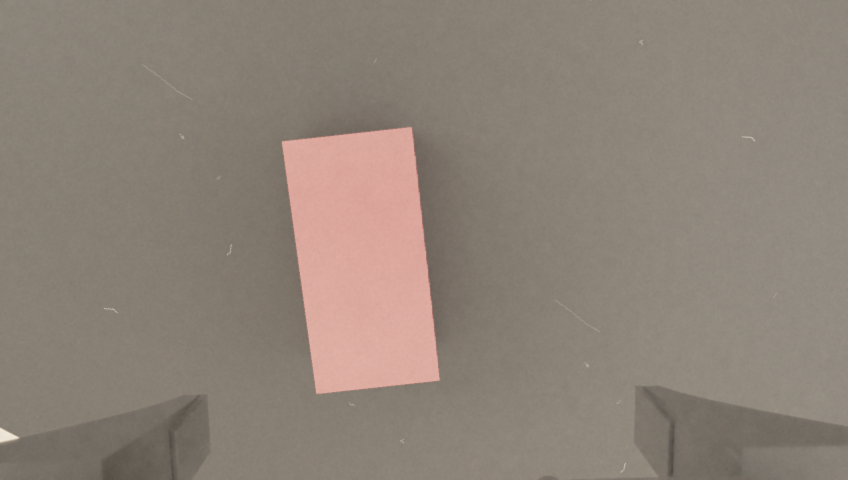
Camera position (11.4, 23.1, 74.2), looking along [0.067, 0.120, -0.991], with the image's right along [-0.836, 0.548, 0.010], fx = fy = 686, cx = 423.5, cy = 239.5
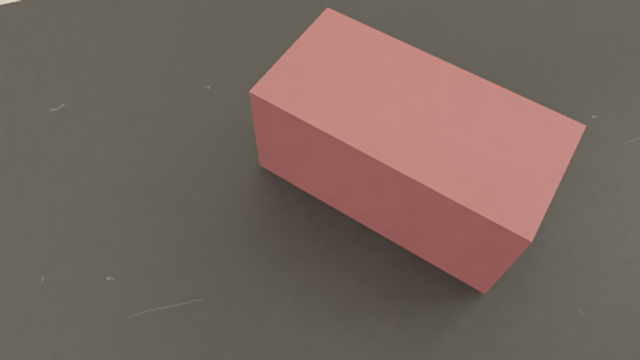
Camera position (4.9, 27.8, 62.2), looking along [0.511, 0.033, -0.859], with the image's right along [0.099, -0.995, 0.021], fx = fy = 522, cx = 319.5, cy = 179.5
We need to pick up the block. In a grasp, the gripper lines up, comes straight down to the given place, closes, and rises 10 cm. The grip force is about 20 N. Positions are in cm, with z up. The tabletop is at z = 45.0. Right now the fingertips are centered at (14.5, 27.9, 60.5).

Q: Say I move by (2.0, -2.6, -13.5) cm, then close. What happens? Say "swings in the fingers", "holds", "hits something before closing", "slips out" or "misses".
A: holds

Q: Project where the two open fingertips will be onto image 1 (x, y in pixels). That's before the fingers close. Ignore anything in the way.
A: (232, 261) and (454, 257)

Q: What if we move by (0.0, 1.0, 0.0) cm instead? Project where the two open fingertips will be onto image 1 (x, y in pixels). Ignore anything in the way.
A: (236, 459) and (657, 450)

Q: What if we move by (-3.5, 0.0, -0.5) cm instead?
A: (348, 328) and (765, 320)

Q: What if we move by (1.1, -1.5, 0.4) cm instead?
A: (116, 401) and (557, 393)
